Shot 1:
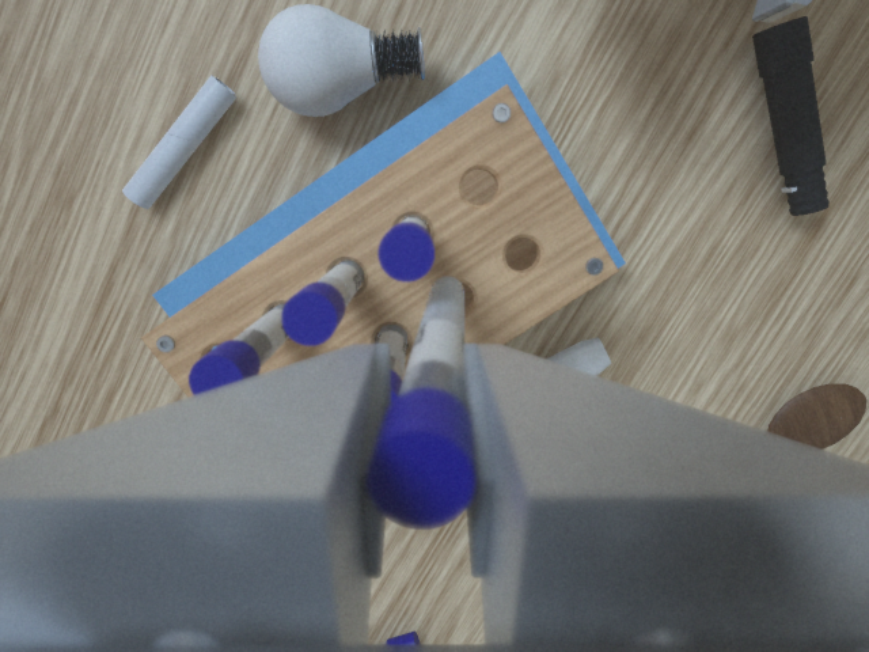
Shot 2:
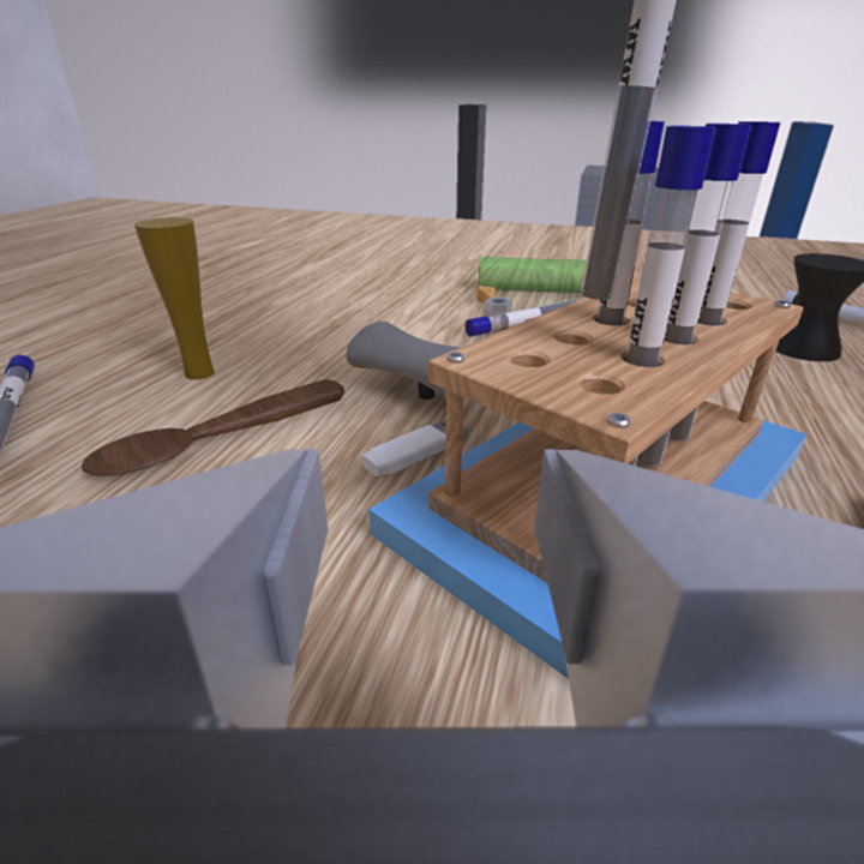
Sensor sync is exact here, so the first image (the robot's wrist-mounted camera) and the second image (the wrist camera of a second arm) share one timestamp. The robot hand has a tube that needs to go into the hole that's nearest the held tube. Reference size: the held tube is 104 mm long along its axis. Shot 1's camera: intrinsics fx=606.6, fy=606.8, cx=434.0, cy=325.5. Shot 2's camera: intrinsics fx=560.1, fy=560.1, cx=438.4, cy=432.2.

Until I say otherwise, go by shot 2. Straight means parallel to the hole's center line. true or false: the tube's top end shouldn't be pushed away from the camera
true
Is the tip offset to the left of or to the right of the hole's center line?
right
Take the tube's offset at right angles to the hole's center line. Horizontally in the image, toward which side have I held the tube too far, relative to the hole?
The right.
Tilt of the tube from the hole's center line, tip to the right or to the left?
left
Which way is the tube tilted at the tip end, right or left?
Left
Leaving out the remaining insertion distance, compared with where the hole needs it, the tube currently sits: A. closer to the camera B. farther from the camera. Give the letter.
A
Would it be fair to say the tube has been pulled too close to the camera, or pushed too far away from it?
pulled
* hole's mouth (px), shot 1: [456, 299]
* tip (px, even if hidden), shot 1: [447, 292]
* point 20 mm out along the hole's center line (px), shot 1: [460, 313]
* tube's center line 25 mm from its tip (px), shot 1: [444, 312]
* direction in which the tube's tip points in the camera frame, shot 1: [0.05, -0.24, 0.97]
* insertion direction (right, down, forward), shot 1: [-0.01, -0.22, 0.98]
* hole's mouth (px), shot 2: [573, 337]
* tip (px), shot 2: [596, 295]
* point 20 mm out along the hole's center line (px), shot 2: [582, 271]
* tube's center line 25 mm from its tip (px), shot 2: [614, 202]
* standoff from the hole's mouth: 14.1 mm
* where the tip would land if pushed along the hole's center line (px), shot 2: [589, 341]
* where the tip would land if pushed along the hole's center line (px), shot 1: [445, 284]
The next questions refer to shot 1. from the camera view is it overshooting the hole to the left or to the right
to the left
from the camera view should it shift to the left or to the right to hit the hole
to the right
